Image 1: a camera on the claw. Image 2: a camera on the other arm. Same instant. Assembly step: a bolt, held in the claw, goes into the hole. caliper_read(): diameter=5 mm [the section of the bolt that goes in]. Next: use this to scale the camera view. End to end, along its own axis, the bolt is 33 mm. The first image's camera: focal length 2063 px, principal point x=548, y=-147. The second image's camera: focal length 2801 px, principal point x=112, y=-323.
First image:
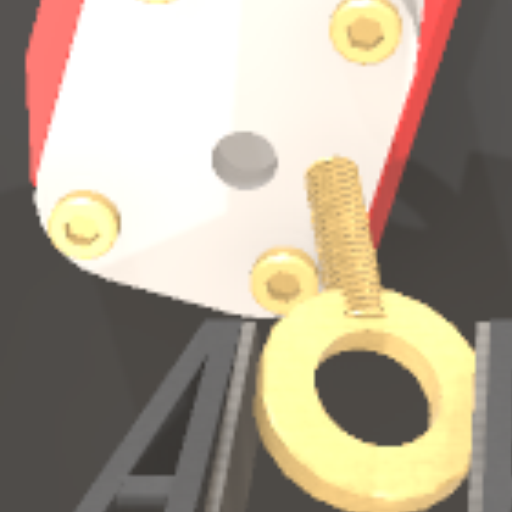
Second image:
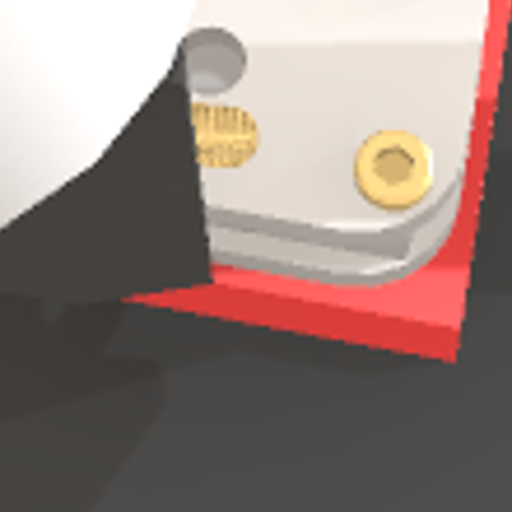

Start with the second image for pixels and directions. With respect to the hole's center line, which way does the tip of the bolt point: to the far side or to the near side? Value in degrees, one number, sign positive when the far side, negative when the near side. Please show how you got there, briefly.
Tip at x=233, y=137
10 mm back along its center line: x=176, y=132
If it were straight, that would be at x=229, y=93
The difference has a component of 28.8 px to the near side
At about 12.13 px/mm, that's 28.8 / 12.13 = 2.4 mm
Its rear end leans asin(2.4 / 10) = 14° that way, so its tip points to the far side
Answer: 14

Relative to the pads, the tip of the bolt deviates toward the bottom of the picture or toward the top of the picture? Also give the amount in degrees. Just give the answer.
13 deg up

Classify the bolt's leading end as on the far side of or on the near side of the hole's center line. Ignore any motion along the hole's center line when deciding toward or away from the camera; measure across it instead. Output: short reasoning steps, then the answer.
The second image: tip at x=233, y=137, hole at x=209, y=60
The first image: tip at x=330, y=171, hole at x=244, y=160
Let g be the gap along the axis, d the offset away from the second image's camera, and s the offset to the right in the second image
s ≈ 1.3 mm
In the second image it looks -6.3 mm out along the axis: 0.37 g + 0.93 d - 0.01 s = -6.3
In the first image it looks -1.1 mm out along the axis: 0.48 g + 0.23 d - 0.84 s = -1.1
Solving: g = 4.0 mm, d = -8.3 mm
Answer: Near side

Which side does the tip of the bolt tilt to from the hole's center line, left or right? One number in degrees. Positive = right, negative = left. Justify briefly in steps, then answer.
Tip at x=233, y=137
10 mm back along its center line: x=176, y=132
If it were straight, that would be at x=229, y=93
The difference has a component of 56.0 px left
At about 12.79 px/mm, that's 56.0 / 12.79 = 4.4 mm
Its rear end leans asin(4.4 / 10) = 26° that way, so its tip points right
Answer: 26
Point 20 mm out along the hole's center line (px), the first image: x=211, y=274
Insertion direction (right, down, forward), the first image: [0.00, -0.33, 0.94]
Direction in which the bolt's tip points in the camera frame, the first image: [-0.22, -0.71, 0.67]
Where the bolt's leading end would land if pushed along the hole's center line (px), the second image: x=234, y=153
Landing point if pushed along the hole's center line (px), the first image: x=334, y=150

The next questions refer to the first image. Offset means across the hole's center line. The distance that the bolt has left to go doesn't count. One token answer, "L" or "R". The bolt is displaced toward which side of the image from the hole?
R

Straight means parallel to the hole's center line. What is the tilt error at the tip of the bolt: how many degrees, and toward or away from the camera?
23° toward the camera

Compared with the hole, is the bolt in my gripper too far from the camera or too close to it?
It's too close to the camera.

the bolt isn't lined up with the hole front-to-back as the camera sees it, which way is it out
forward, toward the camera
